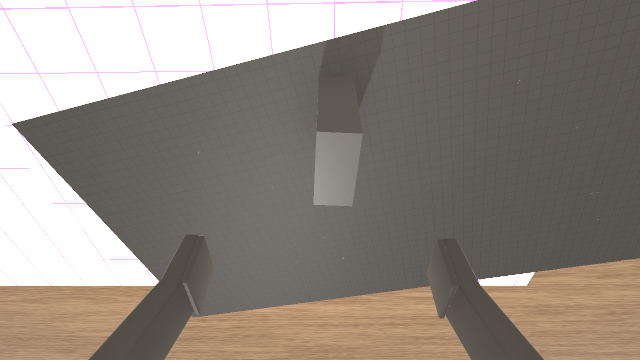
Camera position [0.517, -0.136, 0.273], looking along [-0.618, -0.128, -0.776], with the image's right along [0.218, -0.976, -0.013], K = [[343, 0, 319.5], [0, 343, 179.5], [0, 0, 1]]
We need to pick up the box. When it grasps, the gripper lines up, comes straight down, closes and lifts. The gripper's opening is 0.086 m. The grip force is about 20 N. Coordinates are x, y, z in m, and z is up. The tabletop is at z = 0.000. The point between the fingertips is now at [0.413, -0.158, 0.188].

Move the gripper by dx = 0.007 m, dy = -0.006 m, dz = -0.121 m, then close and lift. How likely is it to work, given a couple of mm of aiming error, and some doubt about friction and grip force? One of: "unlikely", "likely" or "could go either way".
could go either way
